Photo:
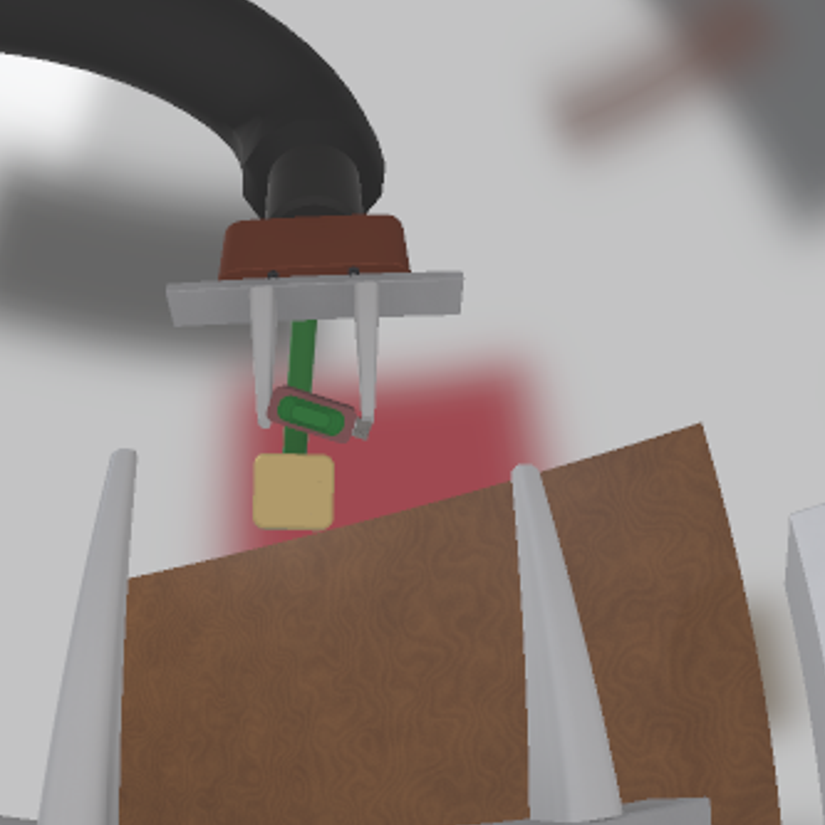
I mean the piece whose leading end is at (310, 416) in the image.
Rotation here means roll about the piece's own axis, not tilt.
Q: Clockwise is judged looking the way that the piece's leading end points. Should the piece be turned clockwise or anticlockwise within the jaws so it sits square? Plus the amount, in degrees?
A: 20° clockwise

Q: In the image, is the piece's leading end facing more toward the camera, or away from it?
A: Toward
